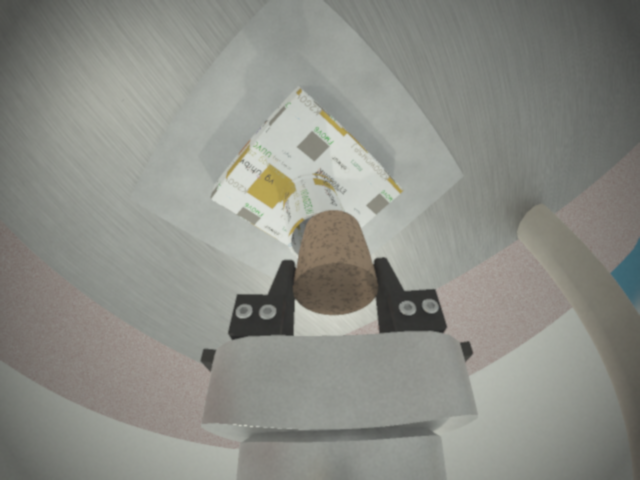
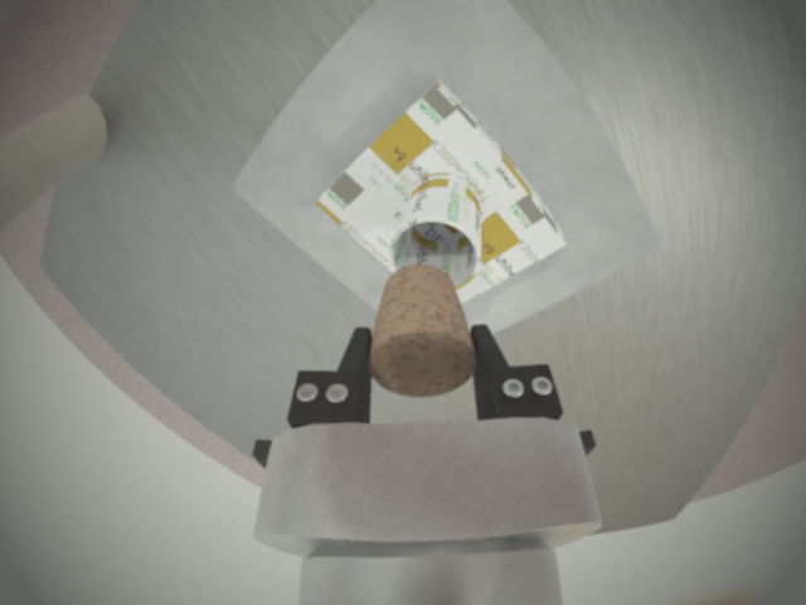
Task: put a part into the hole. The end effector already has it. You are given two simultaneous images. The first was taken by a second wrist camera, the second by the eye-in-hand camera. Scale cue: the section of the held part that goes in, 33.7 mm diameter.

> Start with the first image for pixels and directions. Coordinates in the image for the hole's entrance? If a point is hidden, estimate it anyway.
[321, 239]

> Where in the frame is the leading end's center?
[332, 232]

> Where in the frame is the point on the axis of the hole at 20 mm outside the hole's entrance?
[328, 263]

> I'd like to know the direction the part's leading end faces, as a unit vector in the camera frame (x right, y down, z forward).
[0.00, -0.66, 0.75]

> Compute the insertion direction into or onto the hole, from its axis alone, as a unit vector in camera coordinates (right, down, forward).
[-0.18, -0.63, 0.76]

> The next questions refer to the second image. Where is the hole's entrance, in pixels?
[434, 258]

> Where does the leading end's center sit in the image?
[419, 293]

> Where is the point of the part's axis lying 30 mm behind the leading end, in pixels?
[421, 349]

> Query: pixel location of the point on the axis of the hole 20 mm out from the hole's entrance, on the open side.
[428, 289]

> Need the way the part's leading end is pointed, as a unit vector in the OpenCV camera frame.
[0.00, -0.66, 0.75]

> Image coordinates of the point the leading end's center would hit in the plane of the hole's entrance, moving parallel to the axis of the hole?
[422, 278]

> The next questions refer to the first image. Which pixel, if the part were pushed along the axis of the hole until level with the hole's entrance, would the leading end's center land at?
[329, 222]

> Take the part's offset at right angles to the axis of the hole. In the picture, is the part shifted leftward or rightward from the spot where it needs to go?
It's shifted rightward.

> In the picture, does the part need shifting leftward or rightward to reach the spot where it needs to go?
It needs shifting leftward.

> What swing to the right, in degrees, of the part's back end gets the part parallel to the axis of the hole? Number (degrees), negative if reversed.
10.6

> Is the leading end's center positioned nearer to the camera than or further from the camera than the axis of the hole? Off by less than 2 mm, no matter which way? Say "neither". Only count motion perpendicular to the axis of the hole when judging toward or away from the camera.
nearer

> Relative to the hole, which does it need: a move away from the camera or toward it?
away
